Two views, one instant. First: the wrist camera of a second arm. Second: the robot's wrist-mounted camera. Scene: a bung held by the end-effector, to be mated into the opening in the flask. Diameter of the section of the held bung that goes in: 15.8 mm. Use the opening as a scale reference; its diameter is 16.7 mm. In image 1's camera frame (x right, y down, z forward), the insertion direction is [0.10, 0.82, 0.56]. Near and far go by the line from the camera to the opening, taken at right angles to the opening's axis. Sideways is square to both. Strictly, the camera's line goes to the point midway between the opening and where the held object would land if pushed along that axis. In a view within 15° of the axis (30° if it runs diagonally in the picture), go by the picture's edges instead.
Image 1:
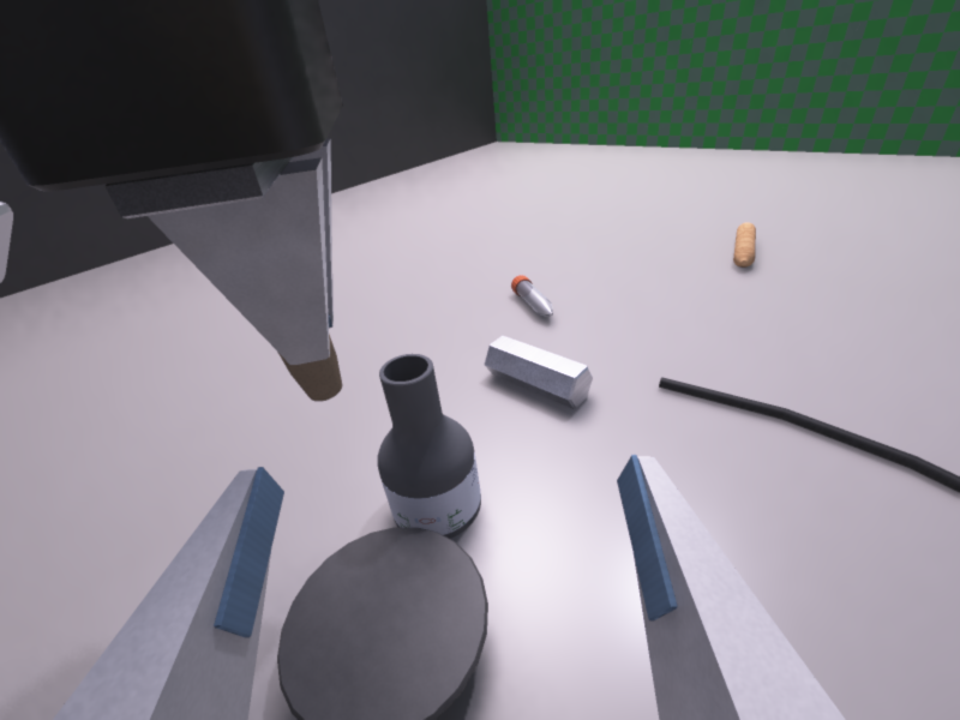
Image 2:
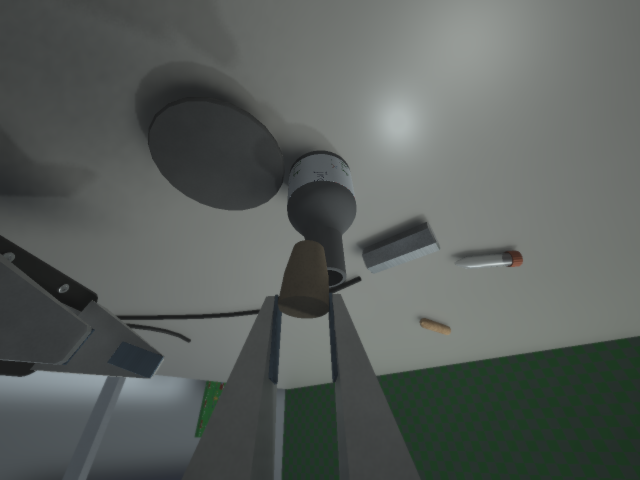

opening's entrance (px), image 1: (406, 368)
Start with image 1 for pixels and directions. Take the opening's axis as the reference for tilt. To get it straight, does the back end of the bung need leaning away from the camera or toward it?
Away from the camera
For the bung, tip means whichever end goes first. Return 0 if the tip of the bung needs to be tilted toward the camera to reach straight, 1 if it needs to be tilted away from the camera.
0
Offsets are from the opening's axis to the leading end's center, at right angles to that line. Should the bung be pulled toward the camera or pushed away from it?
pushed
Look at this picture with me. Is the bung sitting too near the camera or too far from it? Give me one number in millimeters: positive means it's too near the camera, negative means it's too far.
+3.0 mm
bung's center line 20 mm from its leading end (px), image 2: (304, 297)
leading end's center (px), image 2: (308, 250)
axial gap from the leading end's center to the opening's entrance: 2.8 mm
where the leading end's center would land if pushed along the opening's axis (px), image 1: (327, 395)
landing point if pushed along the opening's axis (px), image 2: (308, 244)
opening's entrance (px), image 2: (325, 278)
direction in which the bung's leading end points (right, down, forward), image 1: [0.12, 0.77, 0.63]
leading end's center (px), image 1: (325, 389)
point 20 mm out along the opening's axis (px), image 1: (395, 321)
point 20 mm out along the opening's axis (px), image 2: (328, 319)
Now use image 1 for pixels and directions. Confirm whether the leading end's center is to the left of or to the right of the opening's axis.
left
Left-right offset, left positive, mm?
29.0 mm
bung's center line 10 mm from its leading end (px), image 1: (315, 367)
